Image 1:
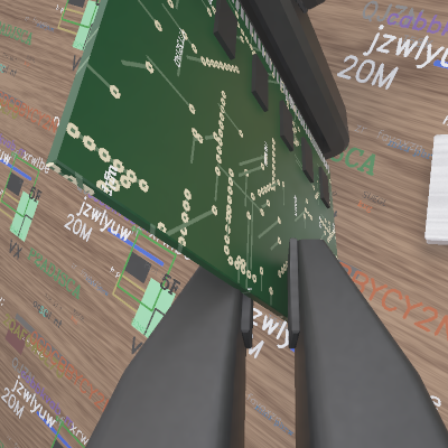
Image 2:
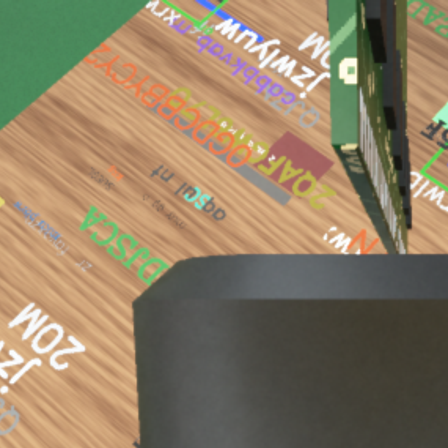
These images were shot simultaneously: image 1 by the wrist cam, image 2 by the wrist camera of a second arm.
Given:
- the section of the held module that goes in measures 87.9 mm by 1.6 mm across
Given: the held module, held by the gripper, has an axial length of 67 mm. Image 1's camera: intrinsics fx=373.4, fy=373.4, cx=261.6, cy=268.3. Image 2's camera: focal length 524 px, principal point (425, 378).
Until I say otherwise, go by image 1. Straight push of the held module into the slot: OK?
Yes. It's lined up and straight, so guide it straight in.
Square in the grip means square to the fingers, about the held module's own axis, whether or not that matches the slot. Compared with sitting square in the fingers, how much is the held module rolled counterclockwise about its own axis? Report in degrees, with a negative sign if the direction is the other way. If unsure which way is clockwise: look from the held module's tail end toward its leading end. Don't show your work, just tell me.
27
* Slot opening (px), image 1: (271, 46)
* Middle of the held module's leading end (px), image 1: (271, 66)
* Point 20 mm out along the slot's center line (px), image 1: (271, 98)
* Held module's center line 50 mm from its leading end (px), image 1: (271, 230)
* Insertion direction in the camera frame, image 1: [0.01, -0.90, 0.44]
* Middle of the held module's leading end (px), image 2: (392, 253)
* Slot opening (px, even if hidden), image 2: (389, 305)
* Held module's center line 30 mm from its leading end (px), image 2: (390, 29)
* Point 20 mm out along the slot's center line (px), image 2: (388, 159)
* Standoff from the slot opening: 7.3 mm
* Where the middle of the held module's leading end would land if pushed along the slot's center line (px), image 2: (392, 305)
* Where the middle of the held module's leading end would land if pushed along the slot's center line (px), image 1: (271, 48)
